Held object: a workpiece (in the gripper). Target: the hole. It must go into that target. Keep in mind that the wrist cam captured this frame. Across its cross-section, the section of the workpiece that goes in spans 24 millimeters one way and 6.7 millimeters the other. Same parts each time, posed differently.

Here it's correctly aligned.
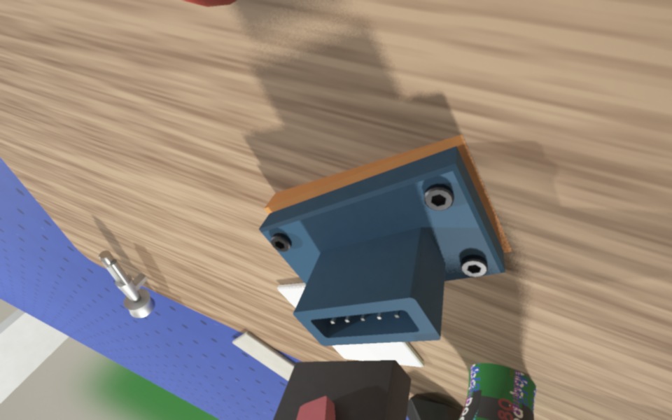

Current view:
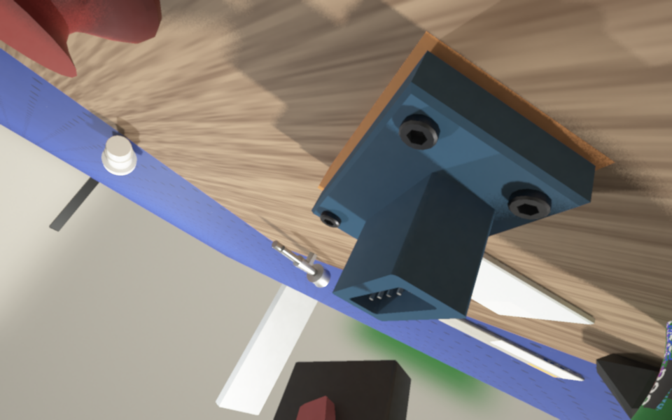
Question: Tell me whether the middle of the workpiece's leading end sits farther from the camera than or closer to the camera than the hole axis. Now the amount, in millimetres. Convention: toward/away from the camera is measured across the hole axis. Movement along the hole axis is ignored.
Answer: 8.5 mm farther

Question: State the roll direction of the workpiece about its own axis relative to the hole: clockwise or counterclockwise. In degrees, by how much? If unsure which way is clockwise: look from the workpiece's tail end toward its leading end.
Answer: 29° clockwise

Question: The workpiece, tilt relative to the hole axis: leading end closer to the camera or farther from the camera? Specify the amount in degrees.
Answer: 21° farther
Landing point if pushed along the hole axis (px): (373, 308)
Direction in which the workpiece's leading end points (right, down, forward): [0.29, -0.62, 0.73]

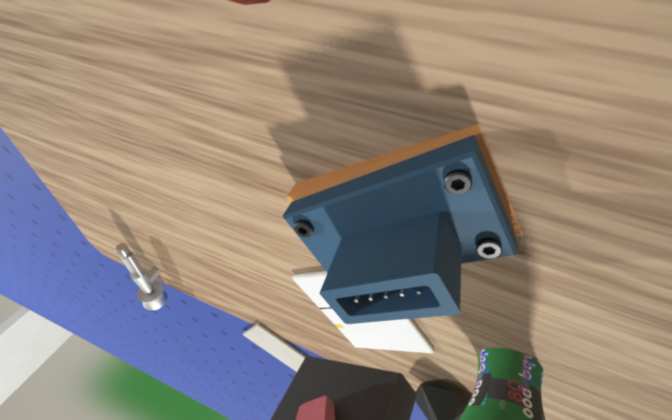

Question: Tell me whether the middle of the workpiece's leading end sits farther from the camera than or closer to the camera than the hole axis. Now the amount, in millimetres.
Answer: 0.8 mm closer

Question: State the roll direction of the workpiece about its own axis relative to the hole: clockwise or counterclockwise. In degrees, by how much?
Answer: 0°

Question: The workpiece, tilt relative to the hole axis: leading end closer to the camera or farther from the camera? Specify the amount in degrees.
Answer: 4° closer
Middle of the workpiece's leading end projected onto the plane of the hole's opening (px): (375, 297)
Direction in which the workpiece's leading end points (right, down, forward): [0.44, -0.62, 0.65]
